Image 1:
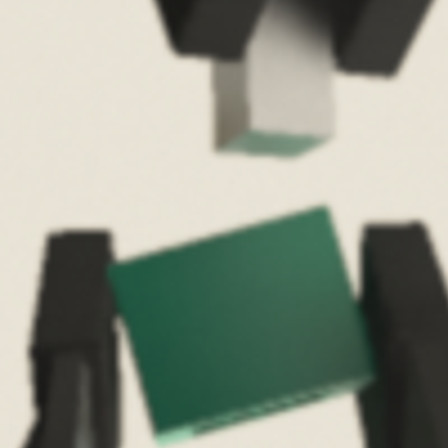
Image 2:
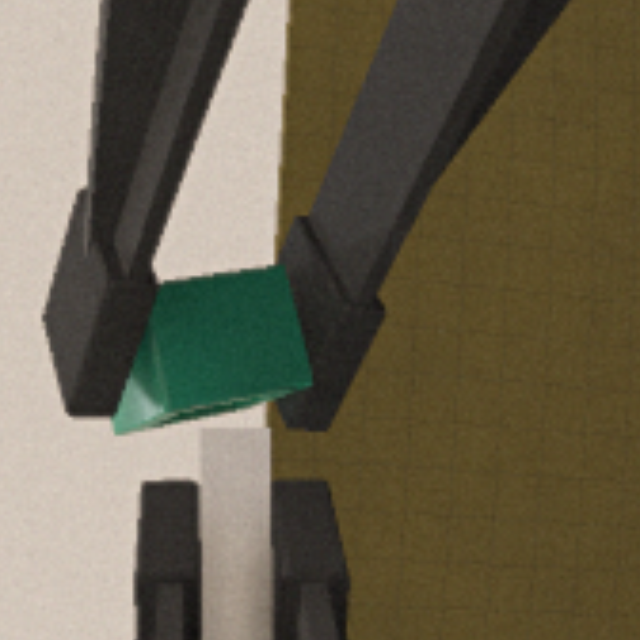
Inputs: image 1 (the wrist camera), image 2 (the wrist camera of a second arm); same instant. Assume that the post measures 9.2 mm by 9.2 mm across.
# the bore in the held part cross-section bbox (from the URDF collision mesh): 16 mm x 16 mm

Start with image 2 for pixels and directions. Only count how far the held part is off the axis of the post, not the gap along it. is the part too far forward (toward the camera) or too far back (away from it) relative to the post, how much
too far back, 21.5 mm
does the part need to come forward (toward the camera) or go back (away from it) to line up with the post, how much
forward, 21.5 mm
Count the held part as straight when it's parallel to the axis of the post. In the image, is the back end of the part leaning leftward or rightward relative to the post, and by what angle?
Leftward, 13°
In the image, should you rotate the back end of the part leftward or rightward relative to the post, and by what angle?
Rightward, 13°
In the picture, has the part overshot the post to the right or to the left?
It has overshot to the left.
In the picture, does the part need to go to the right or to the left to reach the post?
It needs to go to the right.
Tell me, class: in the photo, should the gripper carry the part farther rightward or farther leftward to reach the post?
It should carry it farther rightward.
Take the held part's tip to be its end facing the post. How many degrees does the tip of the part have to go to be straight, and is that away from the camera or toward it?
6°, toward the camera
